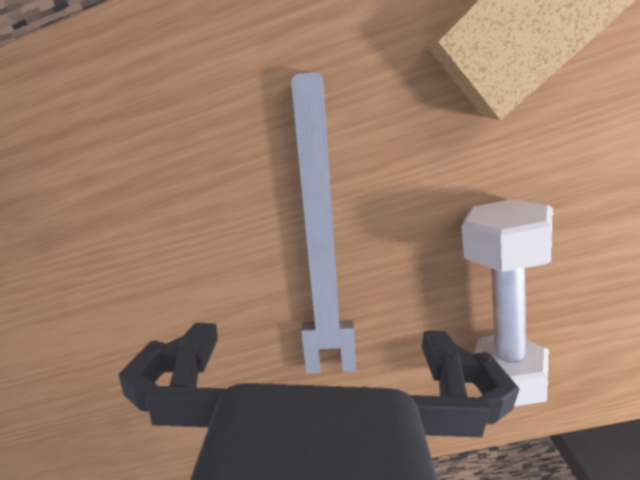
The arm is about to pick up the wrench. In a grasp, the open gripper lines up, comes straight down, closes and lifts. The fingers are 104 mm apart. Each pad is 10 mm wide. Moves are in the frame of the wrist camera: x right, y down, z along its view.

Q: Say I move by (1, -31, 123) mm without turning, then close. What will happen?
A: It's held firmly, and lifts cleanly.

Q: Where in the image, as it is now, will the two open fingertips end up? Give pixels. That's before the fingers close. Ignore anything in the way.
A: (260, 258) and (381, 262)

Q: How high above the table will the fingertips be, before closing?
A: 8 mm

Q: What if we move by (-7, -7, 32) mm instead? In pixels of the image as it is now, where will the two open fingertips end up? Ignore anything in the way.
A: (221, 306) and (395, 312)

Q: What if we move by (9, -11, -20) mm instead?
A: (224, 317) and (455, 325)

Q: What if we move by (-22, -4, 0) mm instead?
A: (173, 323) and (377, 330)

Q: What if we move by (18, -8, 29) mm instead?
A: (262, 305) and (438, 311)

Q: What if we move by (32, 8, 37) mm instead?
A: (287, 328) and (457, 334)

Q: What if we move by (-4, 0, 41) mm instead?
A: (229, 314) and (396, 320)

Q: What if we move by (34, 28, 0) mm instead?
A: (283, 386) and (488, 393)

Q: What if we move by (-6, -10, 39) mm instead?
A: (226, 298) and (394, 303)
